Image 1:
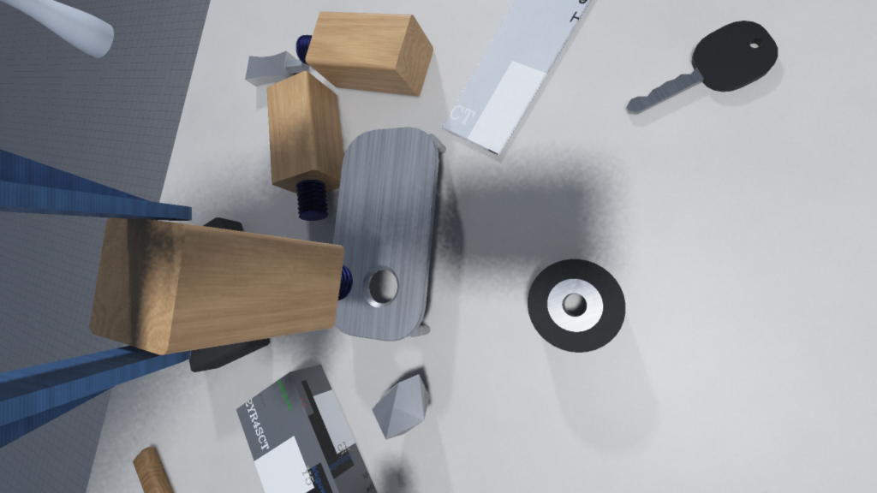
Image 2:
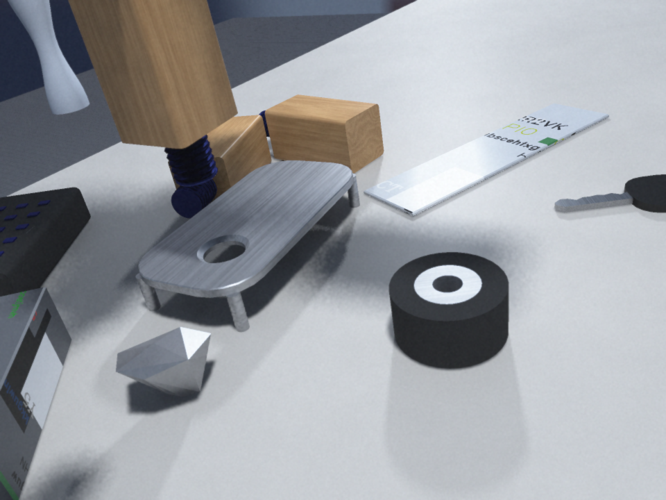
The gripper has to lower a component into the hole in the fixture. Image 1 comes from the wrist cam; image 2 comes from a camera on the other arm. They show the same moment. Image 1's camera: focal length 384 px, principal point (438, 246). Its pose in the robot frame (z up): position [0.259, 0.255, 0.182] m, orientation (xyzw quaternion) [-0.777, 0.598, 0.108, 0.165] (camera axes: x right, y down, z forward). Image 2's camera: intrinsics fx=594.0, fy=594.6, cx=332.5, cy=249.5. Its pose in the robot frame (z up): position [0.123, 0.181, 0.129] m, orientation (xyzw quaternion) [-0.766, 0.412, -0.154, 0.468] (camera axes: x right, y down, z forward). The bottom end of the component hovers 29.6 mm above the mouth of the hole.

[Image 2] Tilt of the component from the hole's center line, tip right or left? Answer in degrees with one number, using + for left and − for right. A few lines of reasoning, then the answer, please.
Tip at (196, 176)
50 mm back along its center line: (150, 34)
If it were straight, that would be at (154, 32)
The difference has a component of 4.5 px left
At about 3.24 px/mm, that's 4.5 / 3.24 = 1.4 mm
Its tail end leans asin(1.4 / 50) = 2° that way, so its tip points right
Answer: -2
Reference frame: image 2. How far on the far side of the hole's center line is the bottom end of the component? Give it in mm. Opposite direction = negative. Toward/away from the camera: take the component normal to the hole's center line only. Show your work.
Image 2: tip at (196, 176), hole at (223, 248)
Image 1: tip at (337, 282), hole at (380, 286)
Let g be the gap along the axis, d the offset away from image 2's camera, and s the offset to the right in image 2
s ≈ -1.9 mm
In image 2 it looks 27.3 mm out along the axis: 0.88 g + 0.48 d = 27.3
In image 1 it looks -0.6 mm across the axis (down is positive): -0.73 d - 0.68 s = -0.6
Solving: g = 29.6 mm, d = 2.6 mm
Answer: 2.6
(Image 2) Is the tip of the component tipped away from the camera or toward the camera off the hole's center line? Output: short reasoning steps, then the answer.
Tip at (196, 176)
50 mm back along its center line: (150, 34)
If it were straight, that would be at (154, 32)
The difference has a component of 0.7 px toward the camera
At about 0.51 px/mm, that's 0.7 / 0.51 = 1.4 mm
Its tail end leans asin(1.4 / 50) = 2° that way, so its tip points away from the camera
Answer: Away
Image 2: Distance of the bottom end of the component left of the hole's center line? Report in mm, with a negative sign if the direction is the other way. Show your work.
Tip at (196, 176), hole at (223, 248)
Gap along the axis ≈ 29.6 mm
Pushed straight in, it lands at (217, 246)
Its miss has a component of 5.0 px left
Scale that way ≈ 2.65 px/mm
Offset = 5.0 / 2.65 = 1.9 mm
Answer: 1.9
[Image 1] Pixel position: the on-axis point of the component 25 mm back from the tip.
(294, 281)
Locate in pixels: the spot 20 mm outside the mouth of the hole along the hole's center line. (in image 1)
(357, 284)
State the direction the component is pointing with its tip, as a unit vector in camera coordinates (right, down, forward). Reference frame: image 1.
[0.37, 0.09, 0.93]
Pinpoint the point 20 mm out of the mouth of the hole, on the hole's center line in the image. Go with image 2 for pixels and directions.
(209, 201)
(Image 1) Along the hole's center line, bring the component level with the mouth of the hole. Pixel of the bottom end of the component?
(374, 284)
